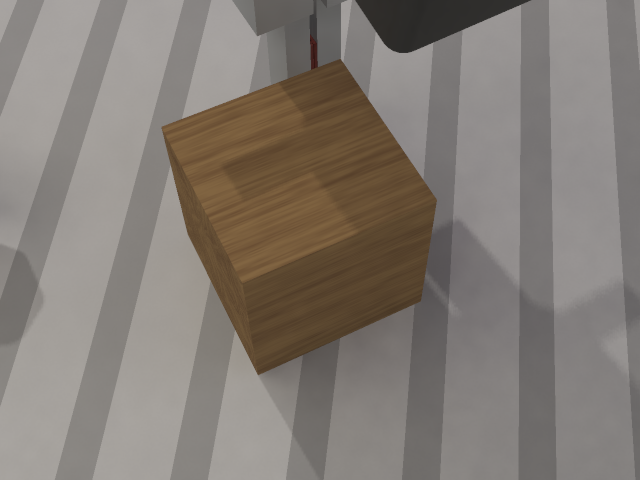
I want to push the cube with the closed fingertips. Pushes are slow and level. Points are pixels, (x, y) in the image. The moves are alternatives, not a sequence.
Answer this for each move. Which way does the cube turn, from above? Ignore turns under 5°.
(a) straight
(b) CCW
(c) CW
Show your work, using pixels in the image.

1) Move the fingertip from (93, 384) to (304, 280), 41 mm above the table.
Center of mass: (298, 219)
Looking along the push, its line passes 26 mm right of the center of mass.
Pushing on the right turns it counterclockwise.
Answer: b

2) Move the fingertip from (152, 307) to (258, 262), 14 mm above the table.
Center of mass: (298, 219)
The line of the push goes through the center of mass.
That leaves almost no lever to turn it.
Answer: a

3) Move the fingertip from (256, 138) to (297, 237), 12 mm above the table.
Center of mass: (298, 219)
The line of the push goes through the center of mass.
That leaves almost no lever to turn it.
Answer: a
